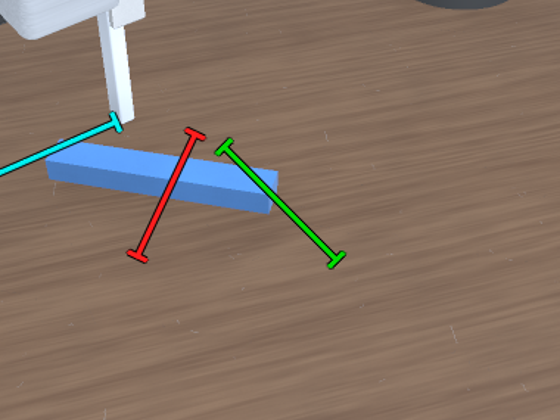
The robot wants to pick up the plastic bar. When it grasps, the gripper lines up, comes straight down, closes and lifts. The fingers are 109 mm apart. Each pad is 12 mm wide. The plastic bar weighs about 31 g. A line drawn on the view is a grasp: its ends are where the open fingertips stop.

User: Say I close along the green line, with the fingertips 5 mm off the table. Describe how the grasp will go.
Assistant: It slips out as the fingers close.
